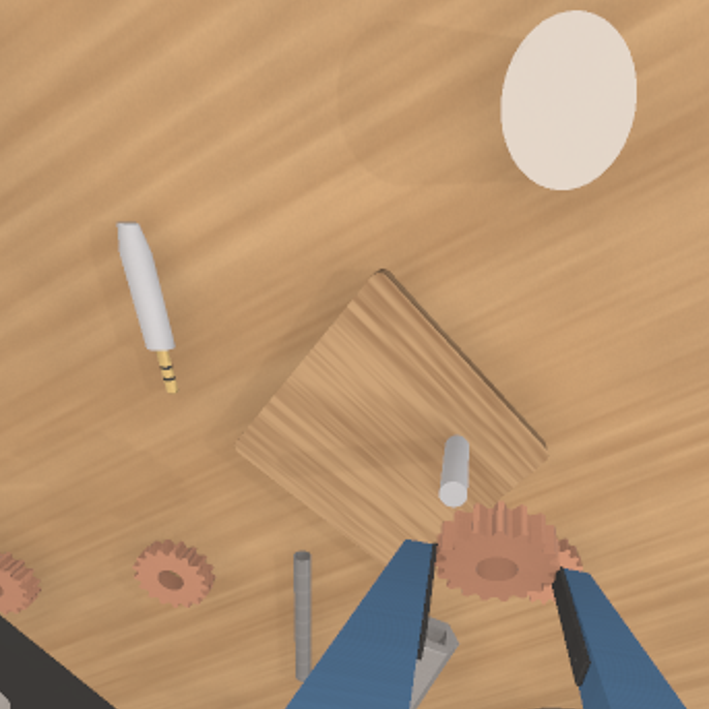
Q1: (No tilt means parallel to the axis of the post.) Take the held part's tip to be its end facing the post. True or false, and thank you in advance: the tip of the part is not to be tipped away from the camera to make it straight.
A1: False
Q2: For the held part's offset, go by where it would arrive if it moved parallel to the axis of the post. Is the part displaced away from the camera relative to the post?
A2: No
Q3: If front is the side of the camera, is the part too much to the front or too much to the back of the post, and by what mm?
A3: Too much to the front, 3 mm.
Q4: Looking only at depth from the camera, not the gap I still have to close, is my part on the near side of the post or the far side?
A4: It's on the near side.
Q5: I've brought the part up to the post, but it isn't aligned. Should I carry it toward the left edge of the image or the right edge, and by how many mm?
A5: The left edge, 12 mm
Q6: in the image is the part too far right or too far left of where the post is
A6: too far right
